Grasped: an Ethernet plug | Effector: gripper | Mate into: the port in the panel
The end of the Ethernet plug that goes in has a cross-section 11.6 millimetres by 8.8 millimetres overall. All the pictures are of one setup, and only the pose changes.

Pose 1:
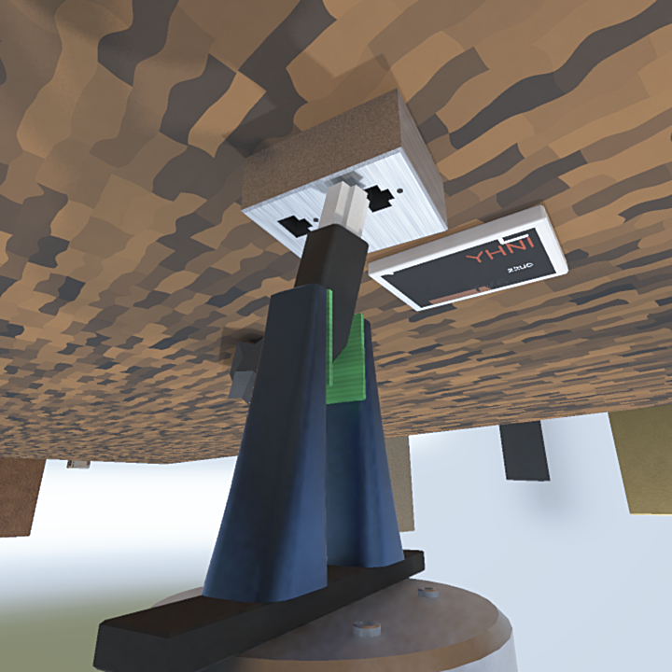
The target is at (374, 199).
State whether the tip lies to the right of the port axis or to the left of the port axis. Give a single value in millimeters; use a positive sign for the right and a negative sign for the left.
-7.9

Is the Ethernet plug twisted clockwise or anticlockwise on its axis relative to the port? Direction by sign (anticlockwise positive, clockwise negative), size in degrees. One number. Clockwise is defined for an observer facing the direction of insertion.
18

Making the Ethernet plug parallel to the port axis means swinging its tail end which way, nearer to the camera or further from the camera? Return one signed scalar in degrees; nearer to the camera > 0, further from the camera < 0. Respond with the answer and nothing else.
6

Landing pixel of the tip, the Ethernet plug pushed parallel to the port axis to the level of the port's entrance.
(349, 186)

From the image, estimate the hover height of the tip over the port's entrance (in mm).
2.5

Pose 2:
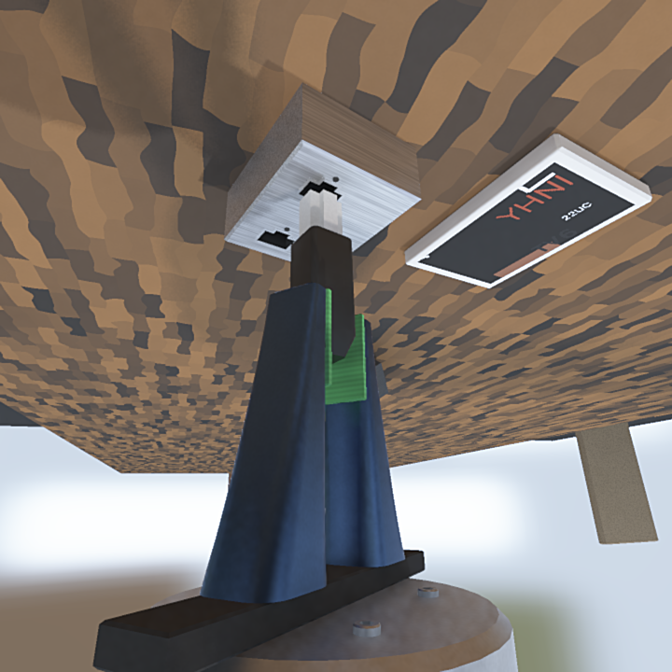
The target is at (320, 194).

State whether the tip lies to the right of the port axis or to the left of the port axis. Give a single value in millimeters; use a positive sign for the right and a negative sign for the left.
0.0

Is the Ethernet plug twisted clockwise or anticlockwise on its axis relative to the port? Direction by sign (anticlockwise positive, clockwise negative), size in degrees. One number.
0

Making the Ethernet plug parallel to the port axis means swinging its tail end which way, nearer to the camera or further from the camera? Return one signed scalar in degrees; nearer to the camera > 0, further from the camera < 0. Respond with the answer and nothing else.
0

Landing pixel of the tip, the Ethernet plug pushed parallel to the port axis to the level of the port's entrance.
(320, 194)

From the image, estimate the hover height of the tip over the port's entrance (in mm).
2.9

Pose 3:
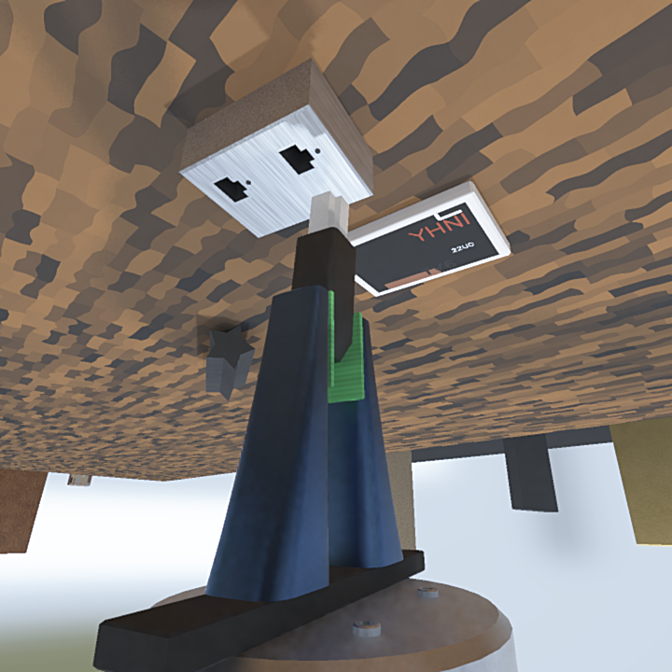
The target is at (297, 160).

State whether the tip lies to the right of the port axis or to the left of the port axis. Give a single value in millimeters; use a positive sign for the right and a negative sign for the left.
11.8

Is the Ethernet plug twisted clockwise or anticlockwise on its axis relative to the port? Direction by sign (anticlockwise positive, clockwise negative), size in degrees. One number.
-1

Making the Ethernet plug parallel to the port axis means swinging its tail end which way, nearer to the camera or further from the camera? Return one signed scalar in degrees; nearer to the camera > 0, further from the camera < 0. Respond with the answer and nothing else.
1

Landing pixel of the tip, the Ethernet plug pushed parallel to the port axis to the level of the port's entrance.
(331, 149)

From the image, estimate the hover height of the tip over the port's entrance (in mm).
23.5

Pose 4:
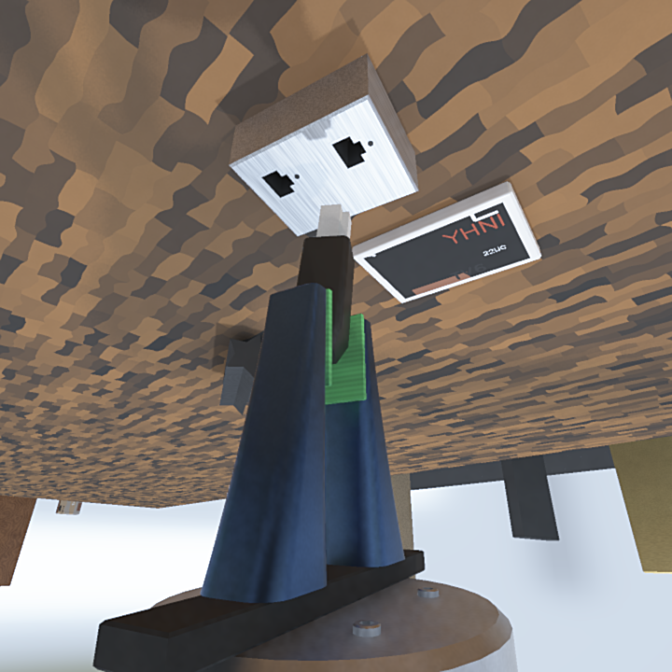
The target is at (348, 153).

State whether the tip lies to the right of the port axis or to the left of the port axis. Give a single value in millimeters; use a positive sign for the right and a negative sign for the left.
-4.8

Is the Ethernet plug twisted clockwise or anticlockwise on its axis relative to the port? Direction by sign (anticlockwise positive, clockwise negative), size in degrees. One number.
-20

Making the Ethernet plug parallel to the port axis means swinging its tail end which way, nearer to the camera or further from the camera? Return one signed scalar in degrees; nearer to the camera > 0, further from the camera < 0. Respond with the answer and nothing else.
-4

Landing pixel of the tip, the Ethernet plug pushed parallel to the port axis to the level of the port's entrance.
(335, 158)

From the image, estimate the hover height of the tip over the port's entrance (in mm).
27.9

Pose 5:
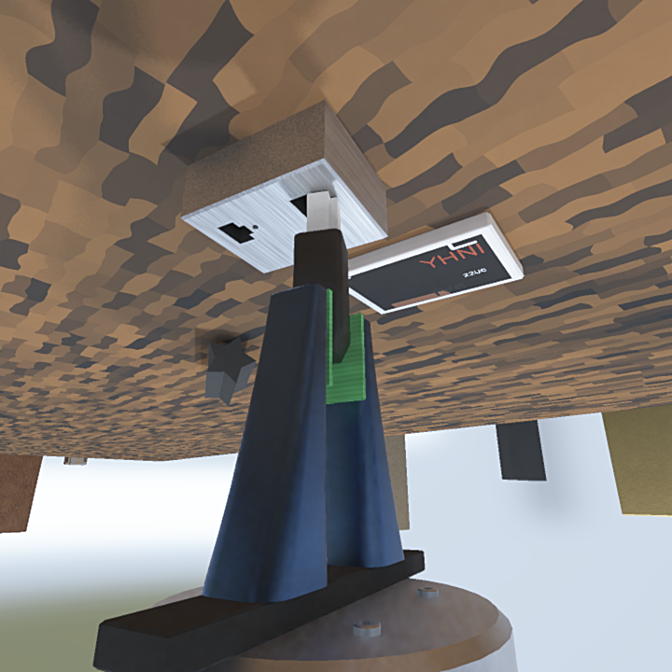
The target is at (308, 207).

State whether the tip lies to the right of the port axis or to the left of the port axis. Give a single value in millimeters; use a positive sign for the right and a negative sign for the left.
4.2

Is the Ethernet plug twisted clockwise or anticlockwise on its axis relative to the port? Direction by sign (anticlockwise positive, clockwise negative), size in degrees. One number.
-18

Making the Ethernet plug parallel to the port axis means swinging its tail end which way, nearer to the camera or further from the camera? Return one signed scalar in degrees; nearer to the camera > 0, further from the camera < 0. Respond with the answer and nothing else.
-3

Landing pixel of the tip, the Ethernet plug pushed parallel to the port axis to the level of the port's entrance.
(321, 201)

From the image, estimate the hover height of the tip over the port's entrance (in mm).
1.0
